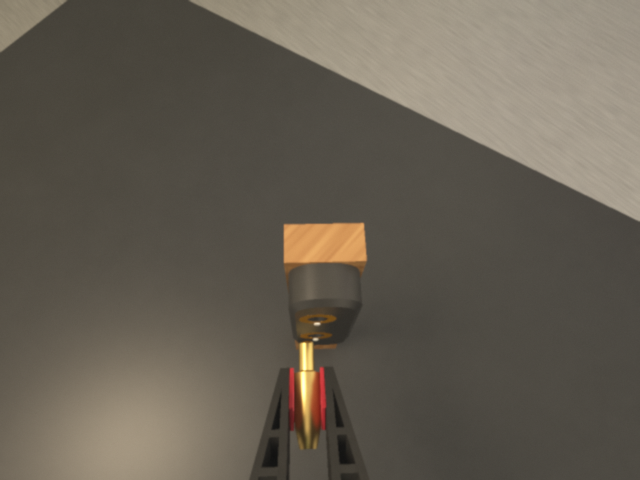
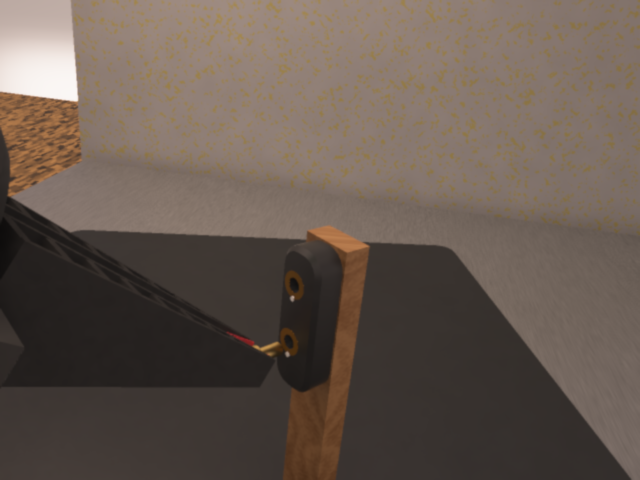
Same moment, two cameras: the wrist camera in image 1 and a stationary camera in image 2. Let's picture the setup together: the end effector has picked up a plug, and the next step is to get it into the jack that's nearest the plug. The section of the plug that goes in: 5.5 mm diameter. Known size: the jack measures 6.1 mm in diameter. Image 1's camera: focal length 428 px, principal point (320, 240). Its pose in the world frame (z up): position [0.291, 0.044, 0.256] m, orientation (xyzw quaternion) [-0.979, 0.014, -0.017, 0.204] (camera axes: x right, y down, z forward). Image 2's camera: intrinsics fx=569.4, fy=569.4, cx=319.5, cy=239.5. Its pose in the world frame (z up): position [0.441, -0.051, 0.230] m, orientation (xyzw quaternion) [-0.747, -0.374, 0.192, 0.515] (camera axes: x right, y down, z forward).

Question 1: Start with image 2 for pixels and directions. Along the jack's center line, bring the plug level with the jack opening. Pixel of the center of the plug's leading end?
(282, 347)

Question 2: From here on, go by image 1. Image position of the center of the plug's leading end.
(306, 341)

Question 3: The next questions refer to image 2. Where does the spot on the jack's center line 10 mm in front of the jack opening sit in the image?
(268, 349)

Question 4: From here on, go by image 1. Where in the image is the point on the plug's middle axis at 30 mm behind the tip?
(308, 431)

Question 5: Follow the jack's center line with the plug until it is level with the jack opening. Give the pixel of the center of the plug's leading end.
(306, 338)

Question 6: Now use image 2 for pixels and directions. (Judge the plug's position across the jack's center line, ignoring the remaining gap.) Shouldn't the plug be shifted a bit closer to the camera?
Yes

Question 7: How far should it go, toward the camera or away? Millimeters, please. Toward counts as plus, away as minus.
+5.7 mm

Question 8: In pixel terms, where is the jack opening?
(288, 341)

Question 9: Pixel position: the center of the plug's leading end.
(280, 347)

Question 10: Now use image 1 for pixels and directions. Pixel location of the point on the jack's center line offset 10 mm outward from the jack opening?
(316, 364)

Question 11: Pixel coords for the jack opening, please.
(316, 335)

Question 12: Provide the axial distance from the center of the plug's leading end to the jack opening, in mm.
1.2 mm
